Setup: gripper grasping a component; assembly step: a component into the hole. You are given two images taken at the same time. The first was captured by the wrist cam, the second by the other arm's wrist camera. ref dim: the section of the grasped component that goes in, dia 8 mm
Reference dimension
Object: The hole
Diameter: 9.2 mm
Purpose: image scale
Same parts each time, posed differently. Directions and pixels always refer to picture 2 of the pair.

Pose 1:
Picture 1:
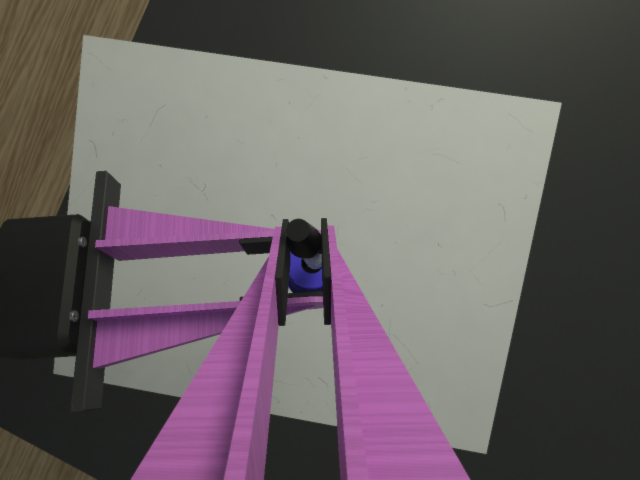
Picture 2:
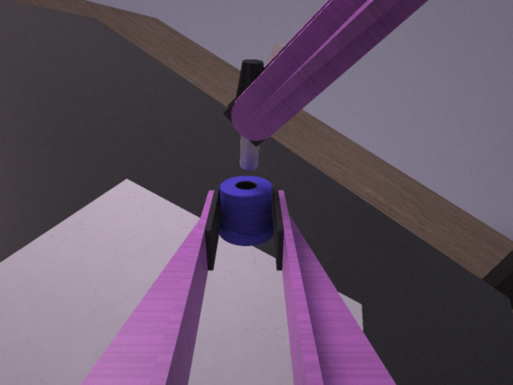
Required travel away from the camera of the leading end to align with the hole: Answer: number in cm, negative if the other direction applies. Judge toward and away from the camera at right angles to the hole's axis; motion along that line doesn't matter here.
-0.14
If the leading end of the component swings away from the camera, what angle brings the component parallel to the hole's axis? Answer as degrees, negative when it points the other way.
-7
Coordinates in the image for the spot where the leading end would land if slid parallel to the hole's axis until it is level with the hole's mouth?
(249, 183)

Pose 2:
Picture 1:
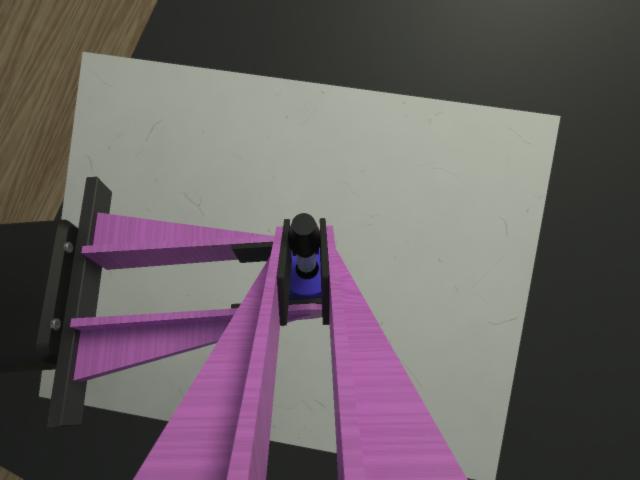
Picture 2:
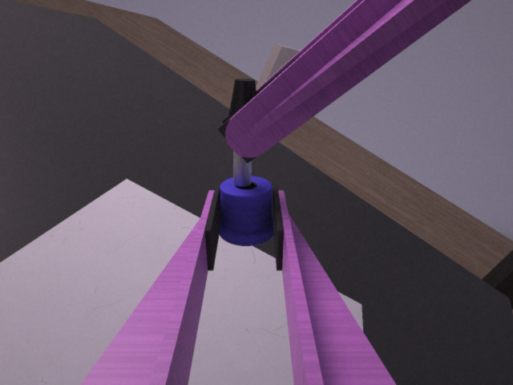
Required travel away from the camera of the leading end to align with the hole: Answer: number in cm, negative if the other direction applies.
+0.01
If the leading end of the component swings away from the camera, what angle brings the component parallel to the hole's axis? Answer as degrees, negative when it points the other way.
0
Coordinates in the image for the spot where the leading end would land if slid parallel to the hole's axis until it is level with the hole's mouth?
(242, 185)

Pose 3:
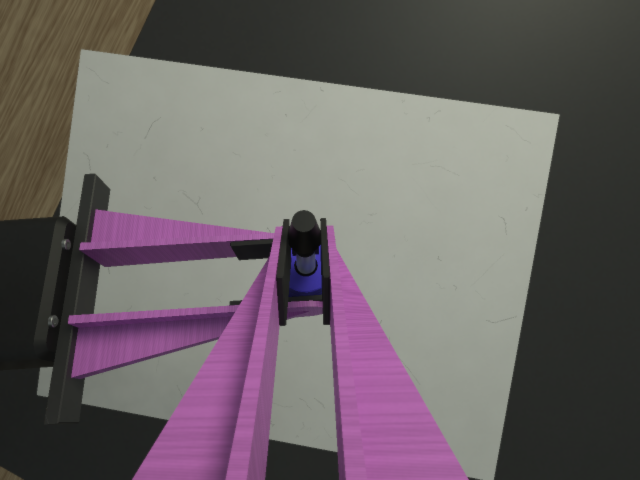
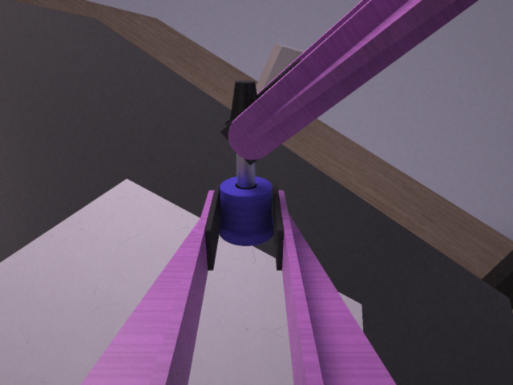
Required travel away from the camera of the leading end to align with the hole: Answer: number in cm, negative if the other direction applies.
-0.01
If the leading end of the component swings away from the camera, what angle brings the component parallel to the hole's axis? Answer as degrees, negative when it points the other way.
0
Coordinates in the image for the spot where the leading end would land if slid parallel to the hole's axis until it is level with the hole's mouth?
(246, 185)

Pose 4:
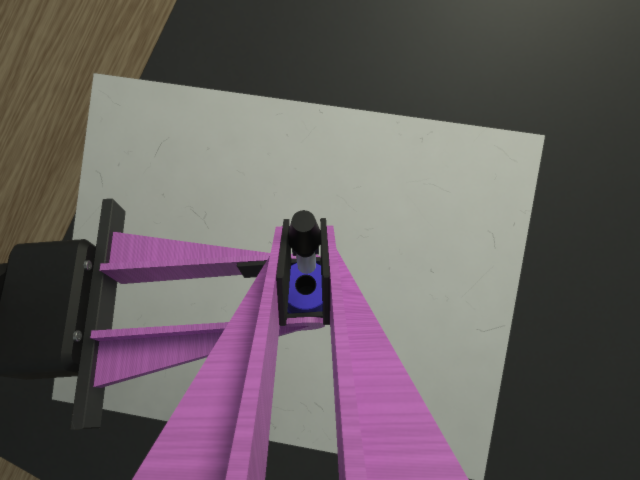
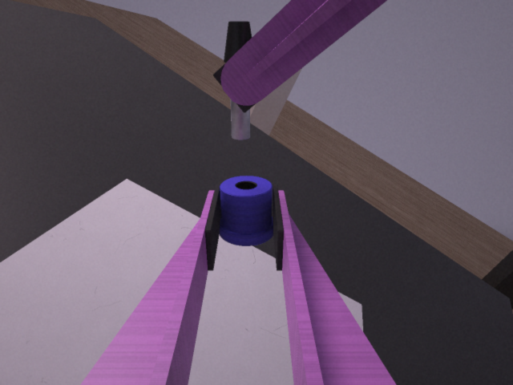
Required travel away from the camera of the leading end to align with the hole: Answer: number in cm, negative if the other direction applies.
-0.12
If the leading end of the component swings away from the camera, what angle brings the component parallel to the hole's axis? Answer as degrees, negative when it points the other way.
0
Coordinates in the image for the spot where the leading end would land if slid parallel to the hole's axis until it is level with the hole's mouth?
(241, 184)

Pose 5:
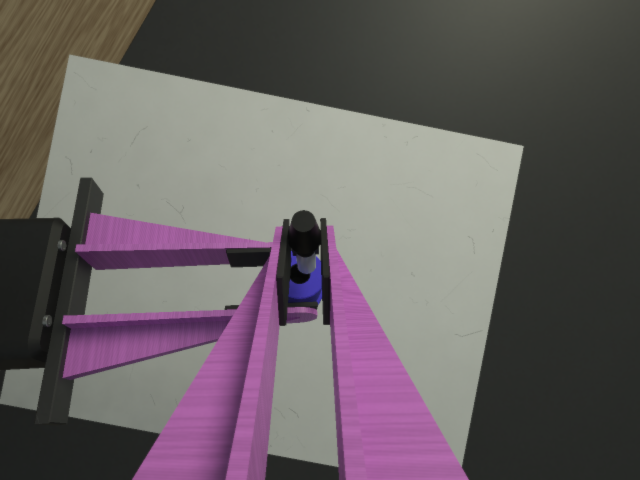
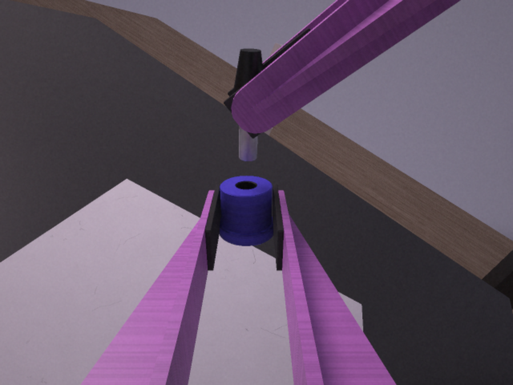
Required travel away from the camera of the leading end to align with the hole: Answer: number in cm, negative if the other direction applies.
-0.23
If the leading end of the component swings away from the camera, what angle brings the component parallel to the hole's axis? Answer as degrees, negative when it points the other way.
-6
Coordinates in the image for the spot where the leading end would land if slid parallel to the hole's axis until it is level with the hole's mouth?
(248, 183)
